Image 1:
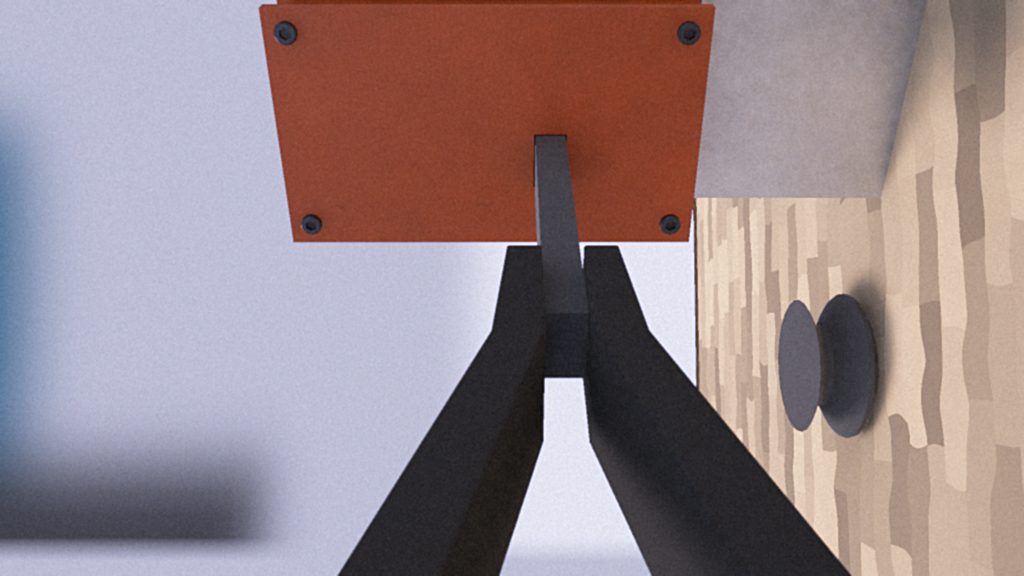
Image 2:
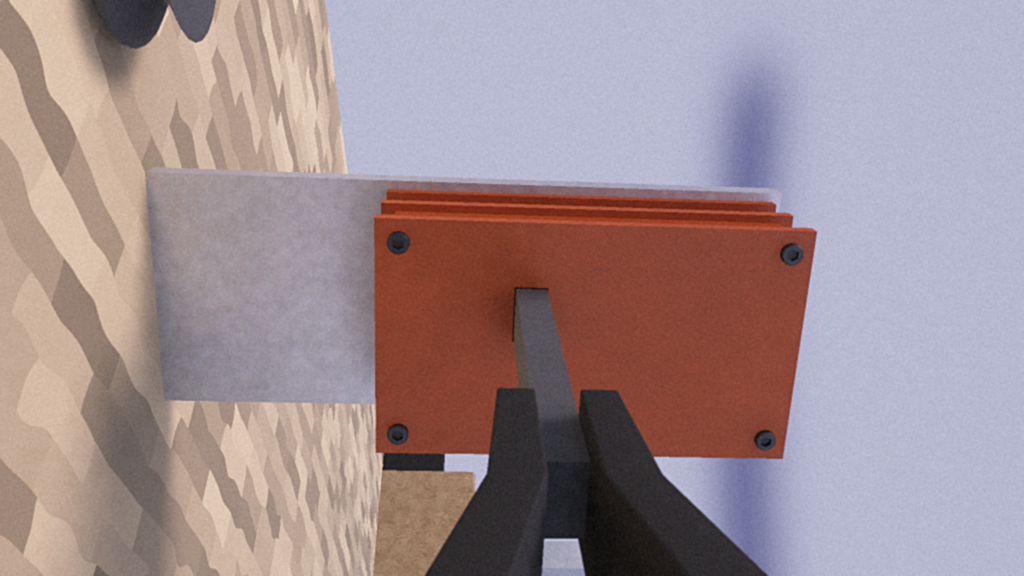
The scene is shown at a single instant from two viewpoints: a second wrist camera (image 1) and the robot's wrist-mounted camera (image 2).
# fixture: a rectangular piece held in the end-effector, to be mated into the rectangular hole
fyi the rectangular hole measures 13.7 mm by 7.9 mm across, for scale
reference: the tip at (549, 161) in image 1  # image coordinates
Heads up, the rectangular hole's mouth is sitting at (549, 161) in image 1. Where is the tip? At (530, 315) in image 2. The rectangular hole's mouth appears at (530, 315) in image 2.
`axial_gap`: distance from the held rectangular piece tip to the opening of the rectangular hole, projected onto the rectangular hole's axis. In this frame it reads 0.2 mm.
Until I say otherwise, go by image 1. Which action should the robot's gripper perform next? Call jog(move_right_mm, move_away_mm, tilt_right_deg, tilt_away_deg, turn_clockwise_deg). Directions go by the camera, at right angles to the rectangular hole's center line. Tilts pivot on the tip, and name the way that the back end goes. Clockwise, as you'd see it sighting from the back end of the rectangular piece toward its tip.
jog(0.0, 0.0, 0, 0, 0)

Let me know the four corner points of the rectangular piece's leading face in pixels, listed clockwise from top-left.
(535, 136), (565, 136), (564, 186), (534, 186)

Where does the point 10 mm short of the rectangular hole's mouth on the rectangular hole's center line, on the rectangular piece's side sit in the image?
(551, 177)

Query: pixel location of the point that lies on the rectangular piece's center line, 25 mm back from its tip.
(553, 205)

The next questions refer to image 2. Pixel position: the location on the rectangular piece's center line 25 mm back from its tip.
(537, 357)

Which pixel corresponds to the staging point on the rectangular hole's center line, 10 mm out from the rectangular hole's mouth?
(532, 330)

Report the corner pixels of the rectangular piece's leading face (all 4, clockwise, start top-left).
(516, 288), (547, 289), (544, 341), (513, 341)

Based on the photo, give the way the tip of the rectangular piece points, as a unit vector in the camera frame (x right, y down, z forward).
[-0.05, -0.31, 0.95]

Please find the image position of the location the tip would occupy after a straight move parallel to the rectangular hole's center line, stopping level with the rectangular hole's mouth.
(530, 315)

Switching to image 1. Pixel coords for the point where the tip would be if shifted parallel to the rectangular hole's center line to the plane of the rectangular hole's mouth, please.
(549, 161)
